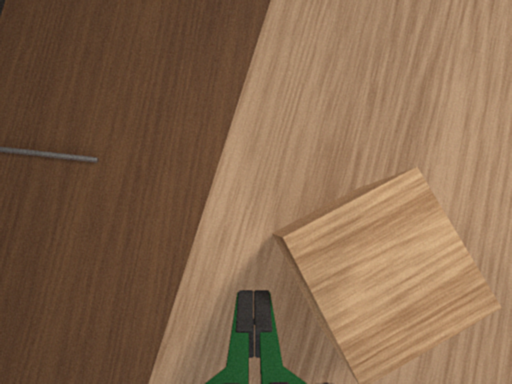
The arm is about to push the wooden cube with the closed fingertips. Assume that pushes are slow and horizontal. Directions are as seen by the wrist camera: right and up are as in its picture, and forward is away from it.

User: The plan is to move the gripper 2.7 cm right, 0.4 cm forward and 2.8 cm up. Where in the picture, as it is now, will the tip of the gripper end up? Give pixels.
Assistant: [307, 243]

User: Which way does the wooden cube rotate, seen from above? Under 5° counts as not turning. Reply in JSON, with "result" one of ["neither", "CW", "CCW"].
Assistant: {"result": "CW"}

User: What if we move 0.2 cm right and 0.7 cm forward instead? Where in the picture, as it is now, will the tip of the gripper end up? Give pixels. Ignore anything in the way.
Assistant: [257, 297]

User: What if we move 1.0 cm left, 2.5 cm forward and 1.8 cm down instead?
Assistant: [236, 316]

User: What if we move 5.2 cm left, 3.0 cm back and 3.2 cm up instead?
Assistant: [115, 248]
